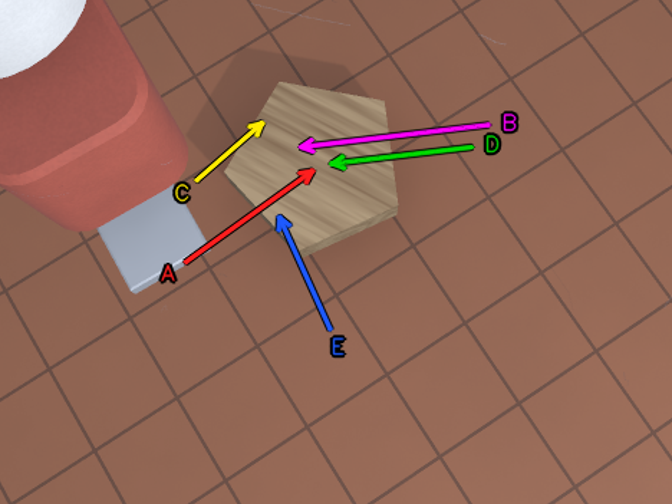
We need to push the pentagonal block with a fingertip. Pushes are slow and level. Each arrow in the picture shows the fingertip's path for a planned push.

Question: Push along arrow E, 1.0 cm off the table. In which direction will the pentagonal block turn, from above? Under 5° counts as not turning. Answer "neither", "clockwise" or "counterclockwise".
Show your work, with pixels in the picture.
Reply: The push goes from (330, 329) to (279, 217).
In the picture, it goes mostly up.
The center of mass is at (317, 166).
The push's line passes left of the center of mass.
Pushing up, left of the center of mass, turns it clockwise.
Answer: clockwise
